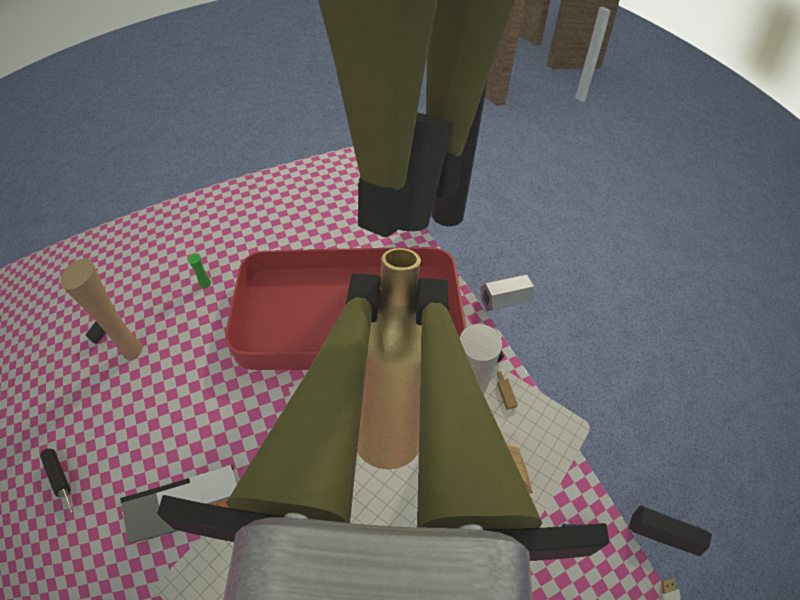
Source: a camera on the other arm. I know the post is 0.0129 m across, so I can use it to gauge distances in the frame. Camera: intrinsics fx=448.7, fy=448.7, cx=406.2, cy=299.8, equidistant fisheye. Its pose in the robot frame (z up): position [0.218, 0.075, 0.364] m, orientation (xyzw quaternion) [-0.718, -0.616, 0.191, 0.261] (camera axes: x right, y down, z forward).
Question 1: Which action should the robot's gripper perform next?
Swing the grasped component's rear end 7° left and 8° closer to the camera, pivoting on its leading end. Move the grasped component 1.2 mm right and 7.0 mm farther from the camera. Then slide it straight on.
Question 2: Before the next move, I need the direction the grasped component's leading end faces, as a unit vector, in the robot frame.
[0.31, -0.21, -0.93]
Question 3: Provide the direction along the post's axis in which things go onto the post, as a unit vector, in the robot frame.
[0.21, -0.06, -0.98]
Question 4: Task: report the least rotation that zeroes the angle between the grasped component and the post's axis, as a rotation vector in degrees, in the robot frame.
[8, 6, 1]
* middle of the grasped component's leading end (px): [400, 219]
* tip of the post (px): [401, 258]
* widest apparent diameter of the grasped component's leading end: 58 px
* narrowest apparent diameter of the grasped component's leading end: 21 px
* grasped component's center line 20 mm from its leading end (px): [413, 154]
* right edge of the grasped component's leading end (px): [428, 224]
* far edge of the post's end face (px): [401, 247]
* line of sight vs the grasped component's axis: 69°
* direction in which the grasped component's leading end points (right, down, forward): [-0.20, 0.83, 0.52]
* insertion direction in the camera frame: [-0.07, 0.77, 0.64]
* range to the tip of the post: 14.9 cm
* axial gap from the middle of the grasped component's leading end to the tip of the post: 18.7 mm
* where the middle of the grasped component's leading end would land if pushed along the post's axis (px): [396, 270]
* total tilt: 11°
